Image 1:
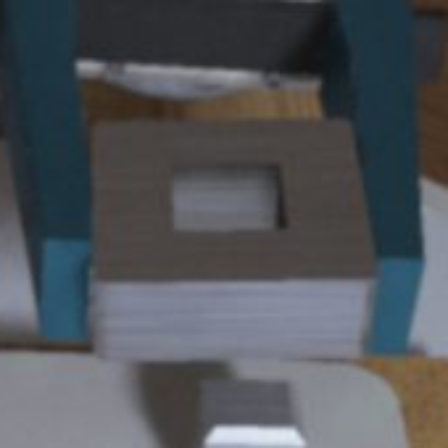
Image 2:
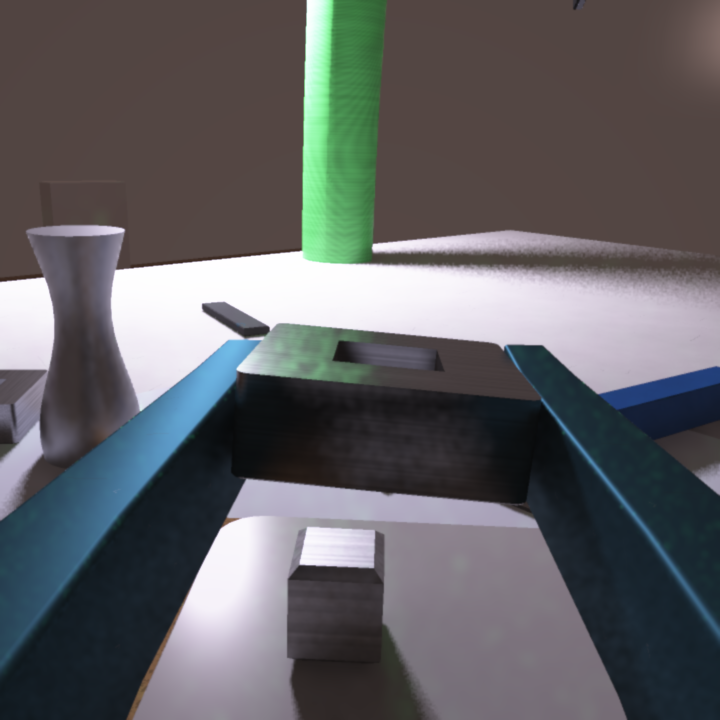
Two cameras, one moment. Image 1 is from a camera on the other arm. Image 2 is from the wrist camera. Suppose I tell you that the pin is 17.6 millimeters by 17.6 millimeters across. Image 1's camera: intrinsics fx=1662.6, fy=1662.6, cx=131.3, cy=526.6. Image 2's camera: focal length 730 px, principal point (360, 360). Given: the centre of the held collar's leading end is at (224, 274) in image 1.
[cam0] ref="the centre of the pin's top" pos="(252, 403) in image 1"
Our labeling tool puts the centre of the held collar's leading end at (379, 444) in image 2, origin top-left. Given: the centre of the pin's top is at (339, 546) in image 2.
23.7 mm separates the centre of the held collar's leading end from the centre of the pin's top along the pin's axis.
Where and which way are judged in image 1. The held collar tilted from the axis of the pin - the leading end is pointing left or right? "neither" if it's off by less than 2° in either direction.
Right

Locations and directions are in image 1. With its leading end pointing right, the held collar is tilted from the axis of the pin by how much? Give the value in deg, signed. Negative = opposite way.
+3

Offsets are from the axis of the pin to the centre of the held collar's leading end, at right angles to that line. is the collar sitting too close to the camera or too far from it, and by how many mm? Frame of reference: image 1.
too far from the camera, 4 mm

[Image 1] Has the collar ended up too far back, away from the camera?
Yes

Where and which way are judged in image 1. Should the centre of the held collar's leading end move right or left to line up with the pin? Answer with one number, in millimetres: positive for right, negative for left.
+7

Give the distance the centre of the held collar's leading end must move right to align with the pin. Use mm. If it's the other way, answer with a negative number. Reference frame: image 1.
+7

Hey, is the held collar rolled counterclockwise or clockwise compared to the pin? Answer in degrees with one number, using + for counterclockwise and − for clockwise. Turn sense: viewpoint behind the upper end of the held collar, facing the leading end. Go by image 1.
0

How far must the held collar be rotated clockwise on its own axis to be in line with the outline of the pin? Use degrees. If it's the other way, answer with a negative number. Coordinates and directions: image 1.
0

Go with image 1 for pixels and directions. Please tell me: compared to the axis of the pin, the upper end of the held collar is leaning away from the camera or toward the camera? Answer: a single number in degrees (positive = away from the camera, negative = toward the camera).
-5

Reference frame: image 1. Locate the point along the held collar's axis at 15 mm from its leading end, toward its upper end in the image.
(228, 202)

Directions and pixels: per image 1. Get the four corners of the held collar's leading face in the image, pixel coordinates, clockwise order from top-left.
(94, 198), (342, 195), (369, 359), (94, 362)

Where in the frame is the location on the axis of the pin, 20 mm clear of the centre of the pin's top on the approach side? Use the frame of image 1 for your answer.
(264, 310)

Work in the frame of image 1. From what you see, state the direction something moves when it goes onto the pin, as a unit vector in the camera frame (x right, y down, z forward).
[-0.05, 0.74, 0.68]

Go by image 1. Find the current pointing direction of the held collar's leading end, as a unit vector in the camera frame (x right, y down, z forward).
[0.00, 0.68, 0.73]

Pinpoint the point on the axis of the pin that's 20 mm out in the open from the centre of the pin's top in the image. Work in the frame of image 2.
(341, 450)

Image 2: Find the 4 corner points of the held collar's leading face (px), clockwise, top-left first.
(272, 399), (487, 419), (528, 507), (227, 478)

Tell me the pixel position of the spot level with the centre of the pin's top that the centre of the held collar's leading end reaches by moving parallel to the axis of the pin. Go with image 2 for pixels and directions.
(374, 562)

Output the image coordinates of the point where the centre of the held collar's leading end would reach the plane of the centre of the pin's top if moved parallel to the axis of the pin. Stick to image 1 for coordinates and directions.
(213, 385)
